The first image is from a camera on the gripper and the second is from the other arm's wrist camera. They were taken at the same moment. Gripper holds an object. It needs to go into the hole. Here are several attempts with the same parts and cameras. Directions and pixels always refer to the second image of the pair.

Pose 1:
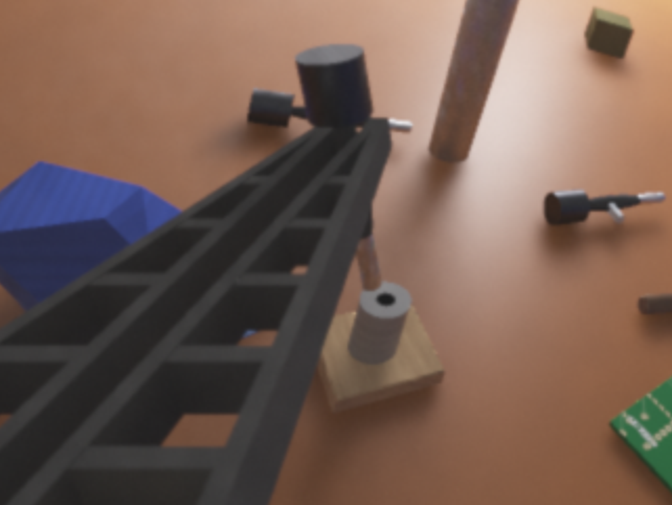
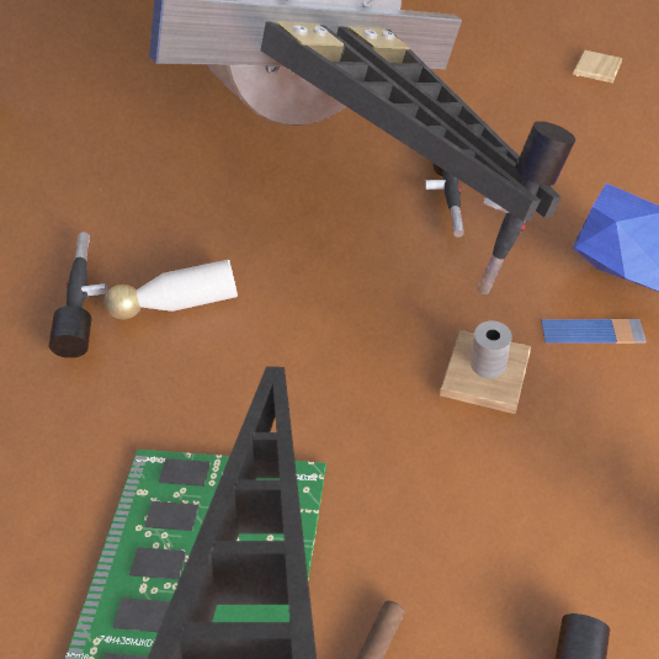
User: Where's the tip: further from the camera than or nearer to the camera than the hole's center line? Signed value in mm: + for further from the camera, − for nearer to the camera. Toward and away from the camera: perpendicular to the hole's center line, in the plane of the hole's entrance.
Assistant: 7.7
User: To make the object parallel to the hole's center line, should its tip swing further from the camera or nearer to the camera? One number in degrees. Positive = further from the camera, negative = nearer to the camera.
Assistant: 15
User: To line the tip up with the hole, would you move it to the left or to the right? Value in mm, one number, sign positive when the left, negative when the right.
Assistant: -5.2
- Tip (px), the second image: [482, 290]
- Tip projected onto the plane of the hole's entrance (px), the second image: [479, 314]
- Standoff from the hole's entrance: 11.1 mm

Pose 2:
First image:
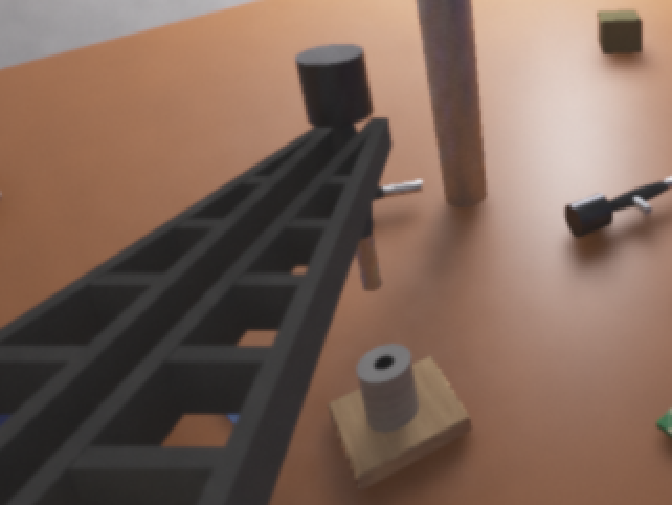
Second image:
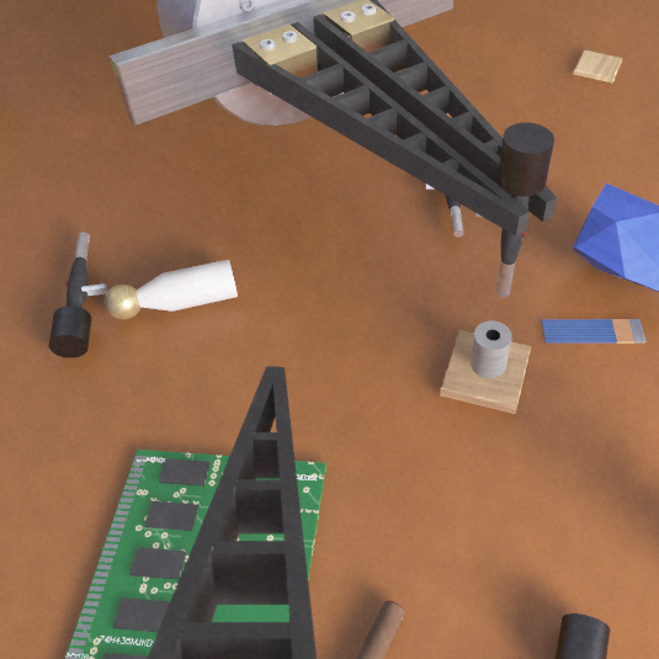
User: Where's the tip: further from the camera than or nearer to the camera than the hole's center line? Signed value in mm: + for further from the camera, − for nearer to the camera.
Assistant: -0.8
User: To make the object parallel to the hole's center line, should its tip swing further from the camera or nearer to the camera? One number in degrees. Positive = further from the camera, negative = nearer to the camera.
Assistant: 0
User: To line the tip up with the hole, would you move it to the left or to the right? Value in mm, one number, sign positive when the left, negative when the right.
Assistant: 0.8
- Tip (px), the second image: [502, 292]
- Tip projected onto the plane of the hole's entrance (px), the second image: [495, 337]
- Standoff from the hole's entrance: 20.6 mm

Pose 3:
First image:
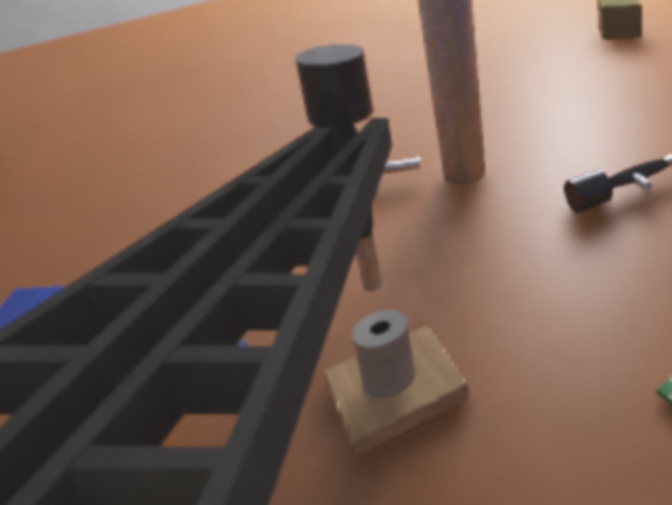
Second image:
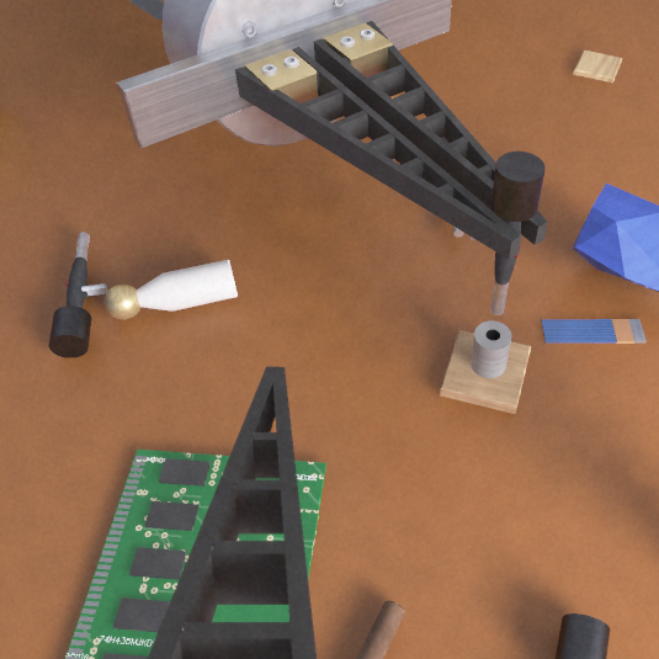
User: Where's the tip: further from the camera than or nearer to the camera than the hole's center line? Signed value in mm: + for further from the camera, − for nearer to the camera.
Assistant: 0.0
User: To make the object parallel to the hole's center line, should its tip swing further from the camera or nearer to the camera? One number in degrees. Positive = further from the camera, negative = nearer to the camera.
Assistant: 0
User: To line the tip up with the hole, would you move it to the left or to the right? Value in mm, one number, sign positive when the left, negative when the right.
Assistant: 0.0
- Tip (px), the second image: [497, 310]
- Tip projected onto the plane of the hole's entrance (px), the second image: [493, 335]
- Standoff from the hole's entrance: 11.5 mm

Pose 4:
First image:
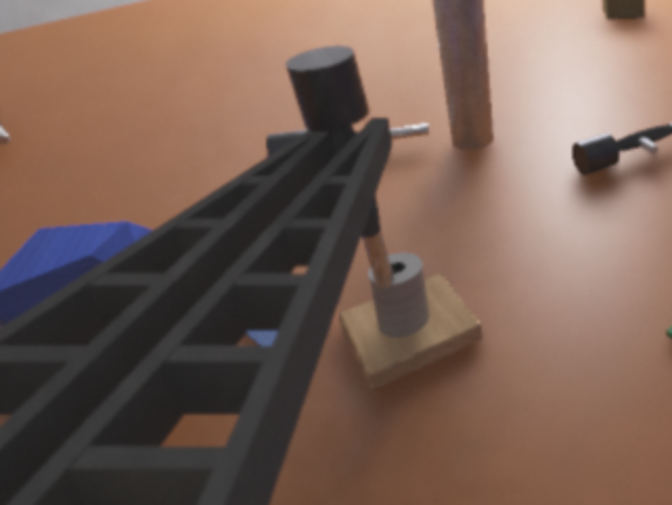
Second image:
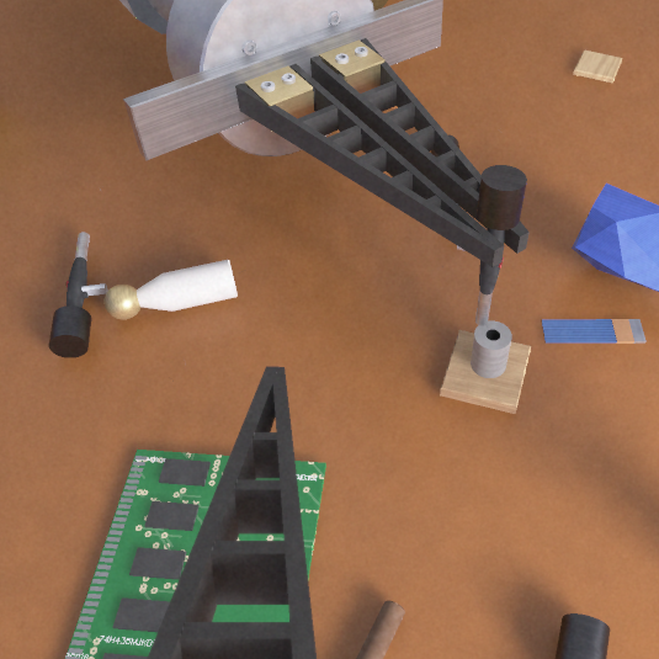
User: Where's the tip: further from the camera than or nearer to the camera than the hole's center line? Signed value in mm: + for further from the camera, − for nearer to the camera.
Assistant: 4.2
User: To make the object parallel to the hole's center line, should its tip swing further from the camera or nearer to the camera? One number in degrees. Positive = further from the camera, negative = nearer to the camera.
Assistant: 5
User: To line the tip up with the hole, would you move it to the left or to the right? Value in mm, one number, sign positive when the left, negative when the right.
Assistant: -4.3
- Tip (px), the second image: [481, 321]
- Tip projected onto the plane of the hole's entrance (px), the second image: [481, 323]
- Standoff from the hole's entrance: 0.7 mm

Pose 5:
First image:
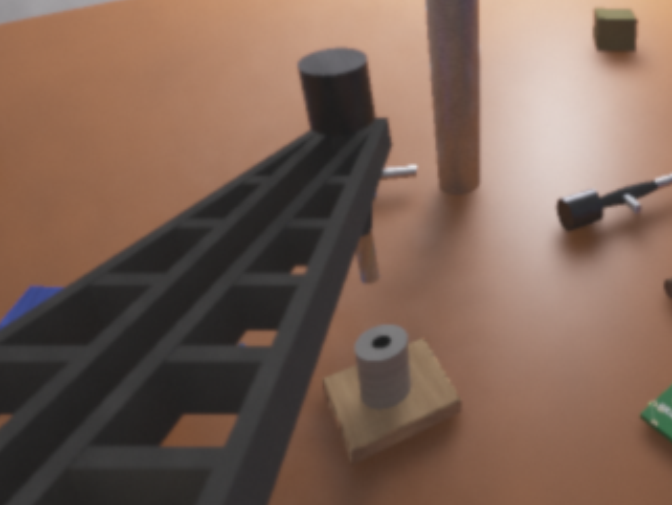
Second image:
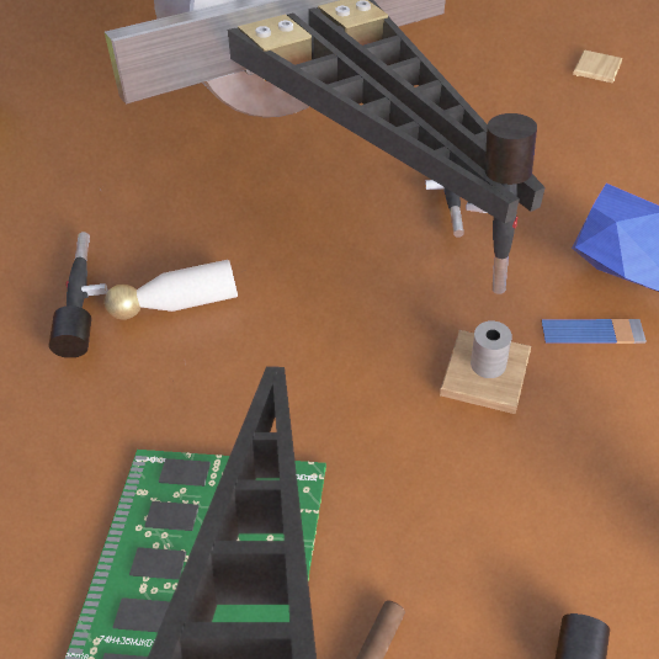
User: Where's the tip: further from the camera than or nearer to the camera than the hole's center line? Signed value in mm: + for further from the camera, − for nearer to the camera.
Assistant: 1.2
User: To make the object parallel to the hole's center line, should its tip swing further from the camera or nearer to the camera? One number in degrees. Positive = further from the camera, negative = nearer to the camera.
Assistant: 4
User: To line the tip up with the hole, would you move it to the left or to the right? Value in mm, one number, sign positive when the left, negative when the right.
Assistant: -0.5
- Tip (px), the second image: [498, 289]
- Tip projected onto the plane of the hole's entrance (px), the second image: [491, 331]
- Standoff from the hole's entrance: 19.5 mm
